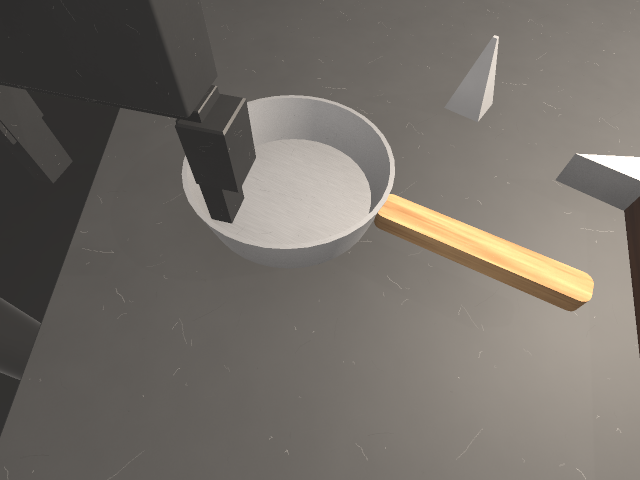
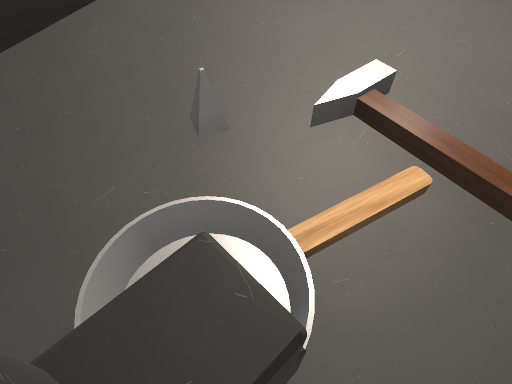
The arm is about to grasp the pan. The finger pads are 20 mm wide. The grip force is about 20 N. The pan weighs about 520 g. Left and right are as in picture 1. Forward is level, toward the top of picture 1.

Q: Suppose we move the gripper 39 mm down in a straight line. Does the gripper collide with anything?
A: Yes.
